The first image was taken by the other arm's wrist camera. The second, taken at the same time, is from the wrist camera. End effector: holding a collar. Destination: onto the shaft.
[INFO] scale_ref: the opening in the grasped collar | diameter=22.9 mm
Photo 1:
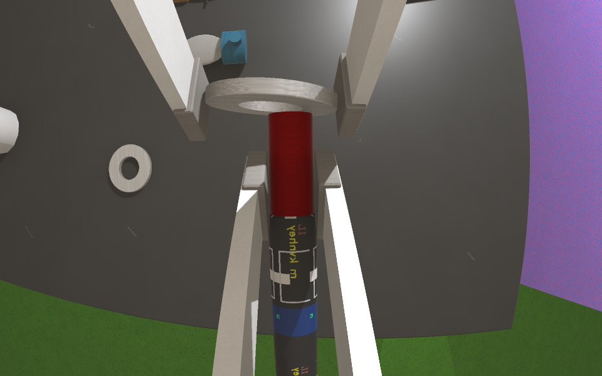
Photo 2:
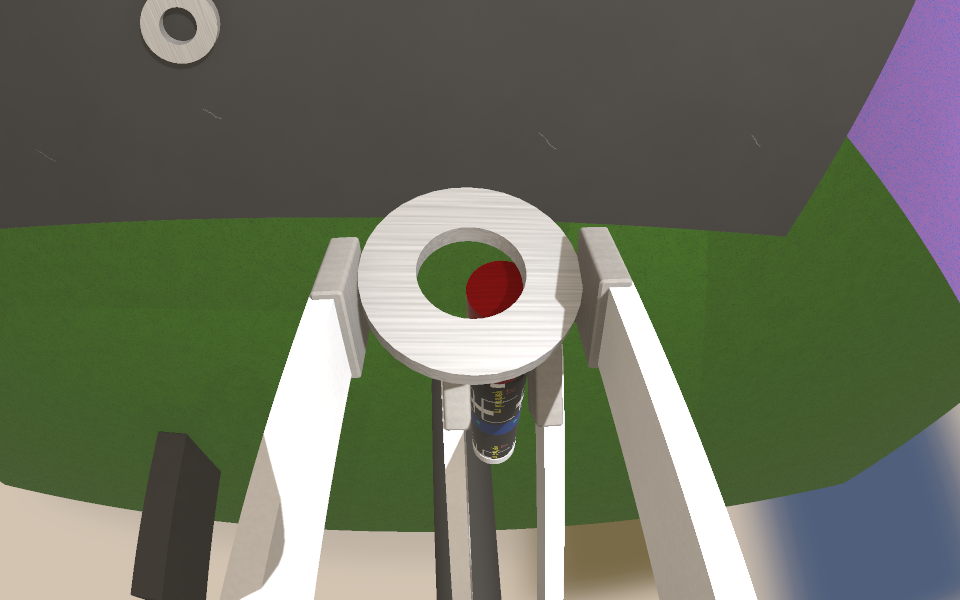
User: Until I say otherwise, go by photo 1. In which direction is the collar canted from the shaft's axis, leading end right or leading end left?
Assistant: Left

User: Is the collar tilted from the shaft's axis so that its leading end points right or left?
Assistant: Left

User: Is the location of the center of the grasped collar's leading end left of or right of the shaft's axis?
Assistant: Left
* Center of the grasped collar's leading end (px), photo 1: [270, 107]
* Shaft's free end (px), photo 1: [290, 114]
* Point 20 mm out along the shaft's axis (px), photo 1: [289, 60]
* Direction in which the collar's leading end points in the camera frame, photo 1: [-0.07, 0.99, 0.08]
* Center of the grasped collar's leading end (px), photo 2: [470, 283]
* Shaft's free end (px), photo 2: [501, 289]
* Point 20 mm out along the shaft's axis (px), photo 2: [504, 232]
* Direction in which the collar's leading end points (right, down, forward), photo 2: [-0.08, 0.52, 0.85]
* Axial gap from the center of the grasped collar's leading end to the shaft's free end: 3 mm
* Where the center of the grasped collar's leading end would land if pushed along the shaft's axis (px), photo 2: [470, 290]
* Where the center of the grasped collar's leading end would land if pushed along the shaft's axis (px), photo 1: [270, 114]

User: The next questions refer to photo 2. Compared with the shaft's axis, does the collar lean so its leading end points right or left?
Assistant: Left

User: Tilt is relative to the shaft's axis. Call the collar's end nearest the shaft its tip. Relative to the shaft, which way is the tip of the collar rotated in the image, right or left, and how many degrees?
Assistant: Left, 4.8 degrees
